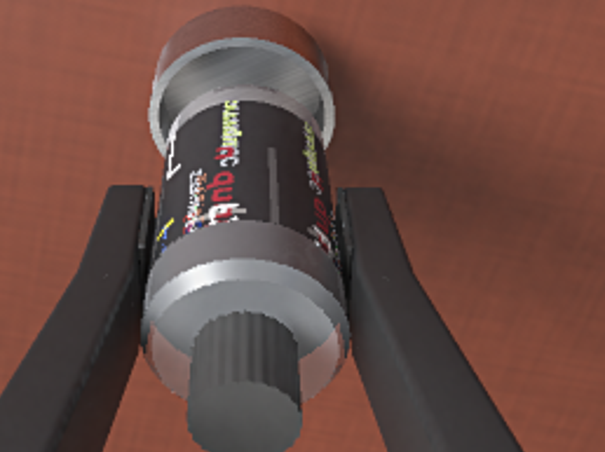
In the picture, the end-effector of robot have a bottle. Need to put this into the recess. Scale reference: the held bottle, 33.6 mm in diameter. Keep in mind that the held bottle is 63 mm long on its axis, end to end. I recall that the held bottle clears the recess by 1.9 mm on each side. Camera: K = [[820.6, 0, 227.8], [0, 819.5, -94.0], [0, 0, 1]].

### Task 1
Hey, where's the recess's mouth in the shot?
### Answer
(241, 118)
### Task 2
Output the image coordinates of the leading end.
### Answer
(245, 145)
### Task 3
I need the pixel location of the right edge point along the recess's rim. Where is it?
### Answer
(324, 119)
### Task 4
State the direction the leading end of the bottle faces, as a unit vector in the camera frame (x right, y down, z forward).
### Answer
[0.02, -0.36, 0.93]
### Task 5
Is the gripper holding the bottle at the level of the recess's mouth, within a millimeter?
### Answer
No
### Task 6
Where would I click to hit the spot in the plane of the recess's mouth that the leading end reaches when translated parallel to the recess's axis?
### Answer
(245, 123)
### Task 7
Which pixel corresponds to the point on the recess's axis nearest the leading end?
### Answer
(241, 141)
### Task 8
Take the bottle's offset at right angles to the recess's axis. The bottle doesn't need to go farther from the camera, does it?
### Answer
No, it doesn't.
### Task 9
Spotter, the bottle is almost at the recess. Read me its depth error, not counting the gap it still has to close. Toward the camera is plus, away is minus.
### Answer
-1.2 mm
